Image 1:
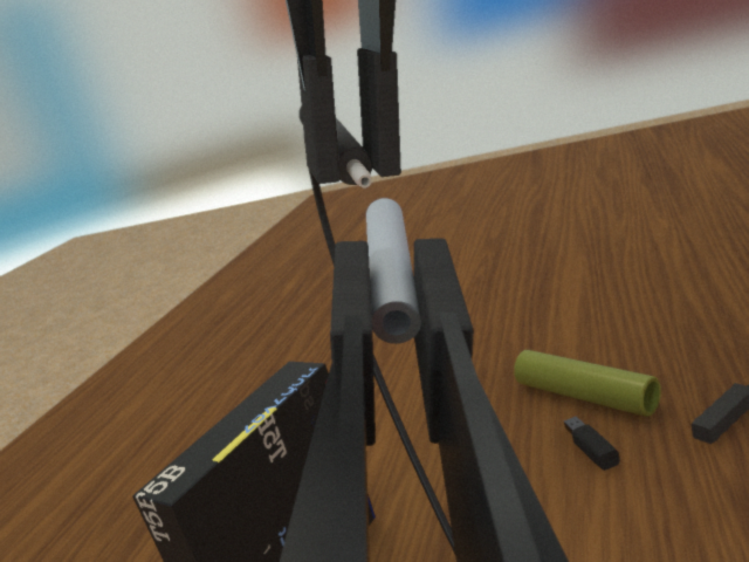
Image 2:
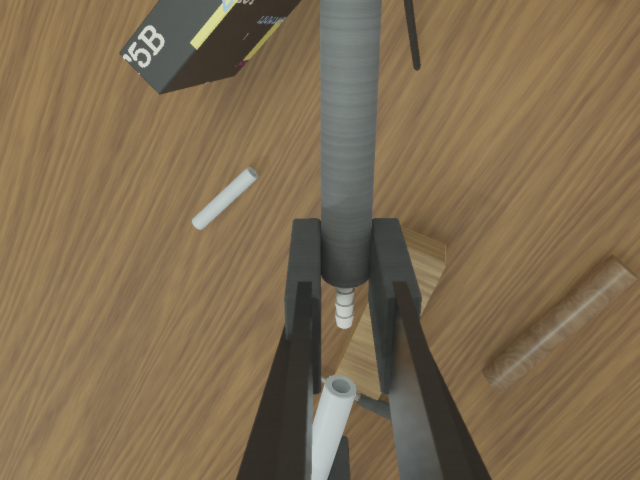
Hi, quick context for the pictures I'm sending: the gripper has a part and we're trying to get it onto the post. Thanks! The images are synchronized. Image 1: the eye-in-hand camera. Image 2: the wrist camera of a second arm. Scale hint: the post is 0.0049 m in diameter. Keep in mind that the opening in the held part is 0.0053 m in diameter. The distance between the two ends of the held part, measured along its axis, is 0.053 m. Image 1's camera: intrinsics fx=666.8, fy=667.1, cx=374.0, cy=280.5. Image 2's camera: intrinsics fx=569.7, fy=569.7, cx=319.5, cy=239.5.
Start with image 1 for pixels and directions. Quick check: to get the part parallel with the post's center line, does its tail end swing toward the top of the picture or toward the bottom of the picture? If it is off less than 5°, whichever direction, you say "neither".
neither

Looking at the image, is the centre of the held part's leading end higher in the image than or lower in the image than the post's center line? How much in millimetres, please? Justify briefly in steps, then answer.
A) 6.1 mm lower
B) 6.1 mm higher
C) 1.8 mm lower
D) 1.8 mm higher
Leading end at (384, 215), post at (365, 181)
Gap along the axis ≈ 23.2 mm
Pushed straight on, it lands at (363, 187)
Its miss has a component of 6.1 px toward the bottom of the picture
Scale that way ≈ 3.38 px/mm
Offset = 6.1 / 3.38 = 1.8 mm
Answer: C

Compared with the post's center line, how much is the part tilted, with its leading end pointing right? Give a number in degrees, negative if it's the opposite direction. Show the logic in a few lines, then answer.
Leading end at (384, 215)
50 mm back along its center line: (395, 314)
If it were straight, that would be at (450, 304)
The difference has a component of 53.5 px left
At about 5.09 px/mm, that's 53.5 / 5.09 = 10.5 mm
Its tail end leans asin(10.5 / 50) = 12° that way, so its leading end points right
Answer: 12
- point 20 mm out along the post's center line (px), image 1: (382, 204)
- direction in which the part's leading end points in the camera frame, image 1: [-0.03, -0.46, 0.89]
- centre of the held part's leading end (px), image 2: (341, 386)
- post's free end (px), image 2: (344, 323)
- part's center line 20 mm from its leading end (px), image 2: (326, 434)
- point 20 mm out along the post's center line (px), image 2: (343, 382)
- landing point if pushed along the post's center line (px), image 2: (342, 319)
